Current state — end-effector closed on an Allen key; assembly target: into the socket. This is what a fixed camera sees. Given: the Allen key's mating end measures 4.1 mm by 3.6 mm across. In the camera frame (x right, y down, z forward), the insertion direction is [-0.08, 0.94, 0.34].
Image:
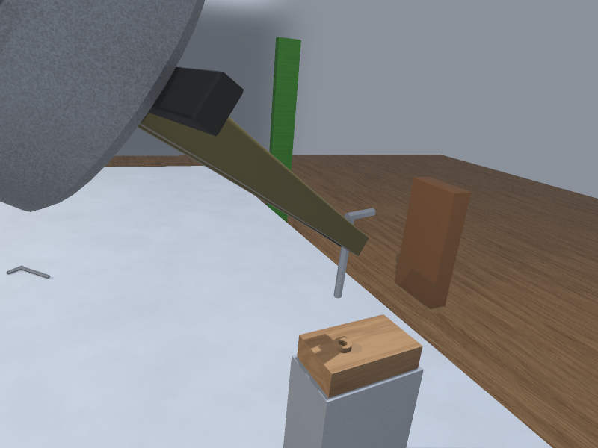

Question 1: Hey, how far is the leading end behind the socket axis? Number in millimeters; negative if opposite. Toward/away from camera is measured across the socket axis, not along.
7
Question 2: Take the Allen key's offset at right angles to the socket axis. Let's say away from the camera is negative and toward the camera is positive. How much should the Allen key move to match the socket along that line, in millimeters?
+7 mm
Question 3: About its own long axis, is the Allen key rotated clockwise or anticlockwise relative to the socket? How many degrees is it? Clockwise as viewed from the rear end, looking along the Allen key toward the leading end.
Can't tell exactly from this view: somewhere between 32.0° clockwise and 16.0° anticlockwise. I'd look again from closer, or from another side.
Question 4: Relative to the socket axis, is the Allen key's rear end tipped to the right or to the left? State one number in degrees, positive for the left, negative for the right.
-1.4
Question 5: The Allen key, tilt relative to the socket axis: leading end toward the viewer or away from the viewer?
away
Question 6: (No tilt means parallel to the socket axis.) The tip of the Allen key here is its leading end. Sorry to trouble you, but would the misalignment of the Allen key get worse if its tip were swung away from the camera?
Yes
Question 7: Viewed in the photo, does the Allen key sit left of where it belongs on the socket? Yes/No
Yes
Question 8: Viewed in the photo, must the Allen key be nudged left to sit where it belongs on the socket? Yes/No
No
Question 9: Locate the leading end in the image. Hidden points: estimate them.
[337, 296]
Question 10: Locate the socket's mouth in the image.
[343, 342]
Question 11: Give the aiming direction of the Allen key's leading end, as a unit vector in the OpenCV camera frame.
[-0.10, 0.92, 0.37]
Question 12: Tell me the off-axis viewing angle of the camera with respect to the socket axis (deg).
55.0°
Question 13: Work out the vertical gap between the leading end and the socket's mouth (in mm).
22 mm
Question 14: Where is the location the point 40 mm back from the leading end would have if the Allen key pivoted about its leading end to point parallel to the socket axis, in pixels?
[347, 221]
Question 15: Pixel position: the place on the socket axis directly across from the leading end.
[348, 305]
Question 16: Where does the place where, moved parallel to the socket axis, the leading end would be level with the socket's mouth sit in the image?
[332, 332]
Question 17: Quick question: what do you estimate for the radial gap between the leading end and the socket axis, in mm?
9 mm
